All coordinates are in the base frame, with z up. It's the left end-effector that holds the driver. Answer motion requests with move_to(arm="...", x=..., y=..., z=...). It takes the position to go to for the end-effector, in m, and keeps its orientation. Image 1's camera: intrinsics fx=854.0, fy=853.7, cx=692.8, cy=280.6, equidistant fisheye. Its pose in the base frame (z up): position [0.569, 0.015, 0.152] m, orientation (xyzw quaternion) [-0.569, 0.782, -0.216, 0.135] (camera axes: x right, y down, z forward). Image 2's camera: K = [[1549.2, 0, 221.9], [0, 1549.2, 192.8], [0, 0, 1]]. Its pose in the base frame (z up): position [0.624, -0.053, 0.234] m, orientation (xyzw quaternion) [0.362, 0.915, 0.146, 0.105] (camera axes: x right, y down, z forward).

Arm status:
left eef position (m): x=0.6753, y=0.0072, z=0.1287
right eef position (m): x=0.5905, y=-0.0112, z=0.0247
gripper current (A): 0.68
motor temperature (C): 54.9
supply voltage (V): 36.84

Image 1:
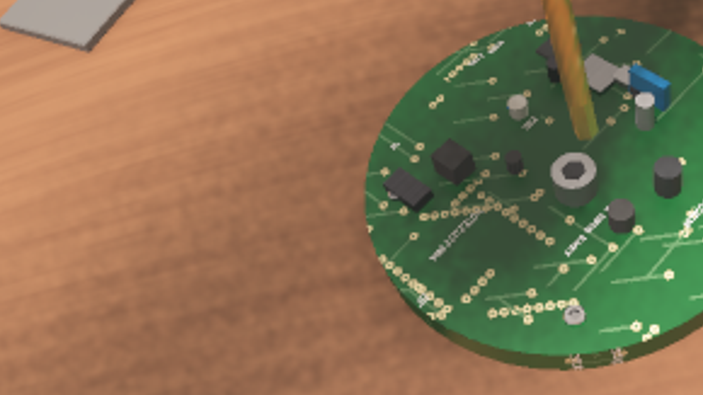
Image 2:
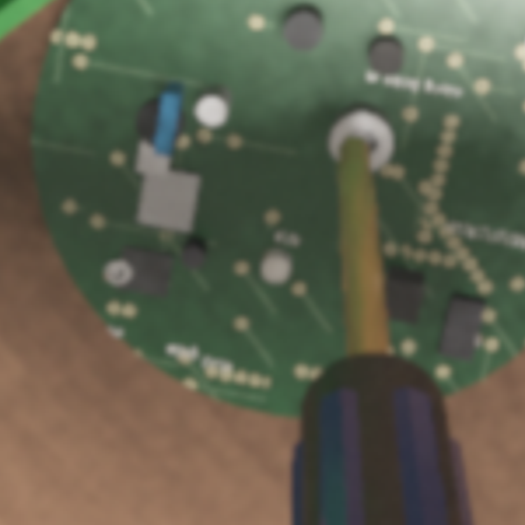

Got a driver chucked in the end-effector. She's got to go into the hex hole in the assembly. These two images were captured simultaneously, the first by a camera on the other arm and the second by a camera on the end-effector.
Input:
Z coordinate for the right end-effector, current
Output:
0.0247

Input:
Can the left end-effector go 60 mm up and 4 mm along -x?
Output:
move_to(arm="left", x=0.6713, y=0.0072, z=0.1887)
